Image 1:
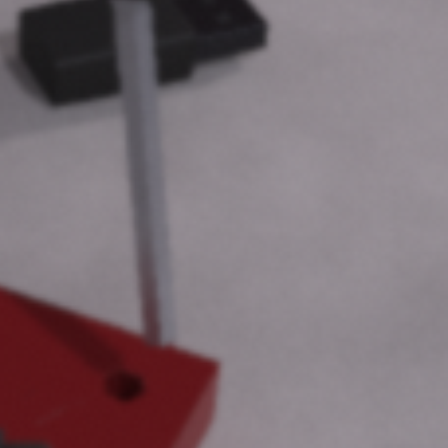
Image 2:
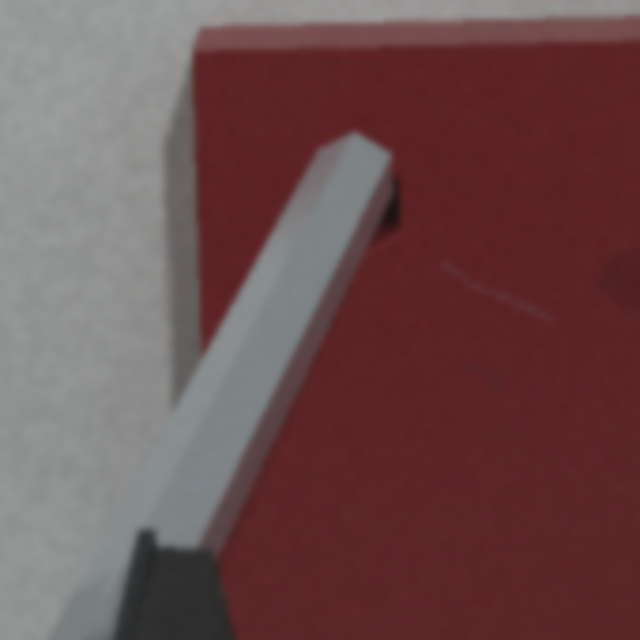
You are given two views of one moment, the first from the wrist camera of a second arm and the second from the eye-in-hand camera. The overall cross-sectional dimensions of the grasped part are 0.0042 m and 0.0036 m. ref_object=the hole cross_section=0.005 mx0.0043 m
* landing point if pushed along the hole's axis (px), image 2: (355, 138)
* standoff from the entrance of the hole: 8.6 mm
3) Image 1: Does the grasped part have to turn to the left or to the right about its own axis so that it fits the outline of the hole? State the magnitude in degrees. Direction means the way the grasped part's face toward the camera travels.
1.1° right
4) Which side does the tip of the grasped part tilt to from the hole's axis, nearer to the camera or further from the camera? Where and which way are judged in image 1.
nearer
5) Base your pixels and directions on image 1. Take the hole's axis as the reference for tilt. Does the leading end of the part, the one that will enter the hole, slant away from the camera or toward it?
toward
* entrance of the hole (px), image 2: (359, 208)
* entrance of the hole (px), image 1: (123, 384)
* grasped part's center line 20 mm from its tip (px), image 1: (145, 169)
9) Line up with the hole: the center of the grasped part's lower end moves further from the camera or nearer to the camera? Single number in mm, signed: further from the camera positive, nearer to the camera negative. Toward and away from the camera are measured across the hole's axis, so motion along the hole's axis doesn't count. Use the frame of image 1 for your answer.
1.1
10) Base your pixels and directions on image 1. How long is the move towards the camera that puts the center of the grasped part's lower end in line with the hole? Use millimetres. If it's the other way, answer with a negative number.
-1.1
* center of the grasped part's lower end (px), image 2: (356, 169)
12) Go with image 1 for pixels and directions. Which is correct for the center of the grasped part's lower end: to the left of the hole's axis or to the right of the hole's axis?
right
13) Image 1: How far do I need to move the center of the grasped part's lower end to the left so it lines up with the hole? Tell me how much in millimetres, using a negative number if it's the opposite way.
3.5
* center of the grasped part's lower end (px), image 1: (160, 339)
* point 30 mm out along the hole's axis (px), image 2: (365, 353)
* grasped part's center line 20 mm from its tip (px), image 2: (252, 371)
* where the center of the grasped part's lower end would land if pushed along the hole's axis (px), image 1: (154, 395)
